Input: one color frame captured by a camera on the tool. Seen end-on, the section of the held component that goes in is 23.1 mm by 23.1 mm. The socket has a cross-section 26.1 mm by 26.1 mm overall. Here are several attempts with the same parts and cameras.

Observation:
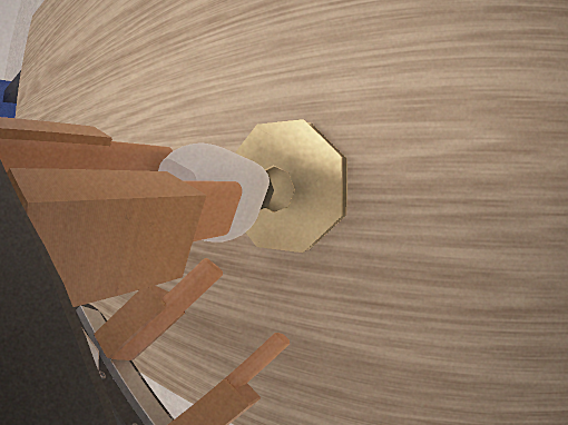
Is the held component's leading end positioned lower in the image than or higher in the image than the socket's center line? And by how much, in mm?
0 mm
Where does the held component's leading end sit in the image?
(255, 190)

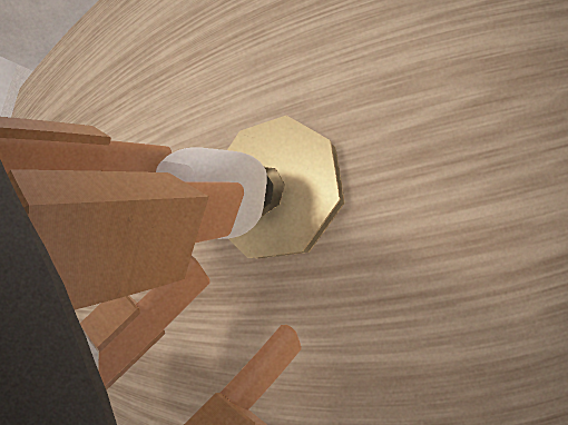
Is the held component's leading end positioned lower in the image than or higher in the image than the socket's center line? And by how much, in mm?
lower, 1 mm
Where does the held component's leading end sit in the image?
(255, 190)

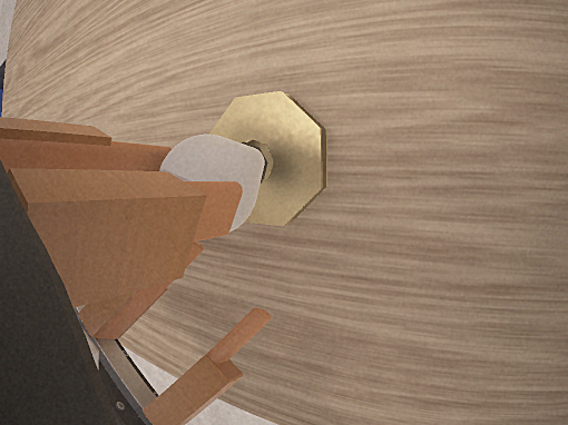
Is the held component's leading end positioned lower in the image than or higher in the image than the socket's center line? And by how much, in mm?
0 mm
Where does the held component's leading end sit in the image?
(248, 163)

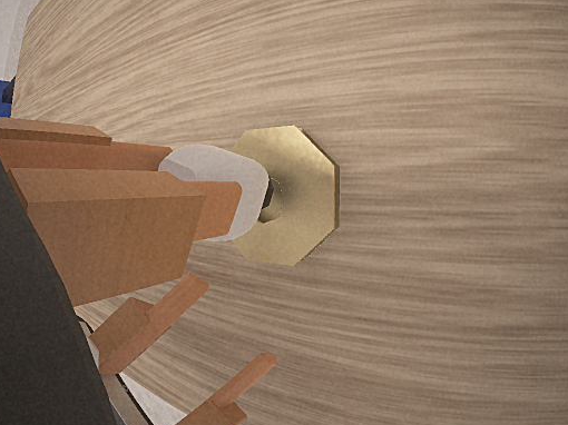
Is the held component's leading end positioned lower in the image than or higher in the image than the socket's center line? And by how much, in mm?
higher, 5 mm
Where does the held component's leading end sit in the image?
(255, 190)
